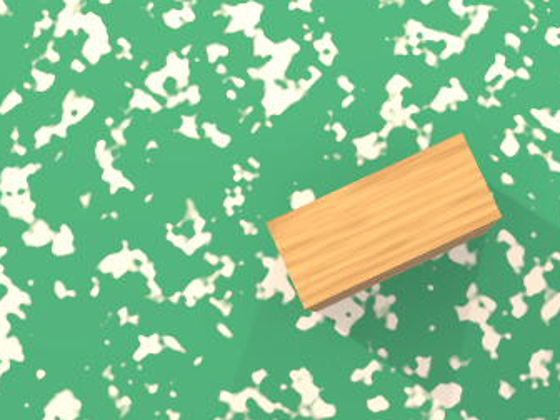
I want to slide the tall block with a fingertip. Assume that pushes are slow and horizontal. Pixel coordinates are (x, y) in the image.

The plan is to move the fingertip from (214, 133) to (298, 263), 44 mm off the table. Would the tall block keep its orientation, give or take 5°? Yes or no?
No

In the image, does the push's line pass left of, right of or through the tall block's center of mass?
Left of it

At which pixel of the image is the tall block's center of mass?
(384, 228)

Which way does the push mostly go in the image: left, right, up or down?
down
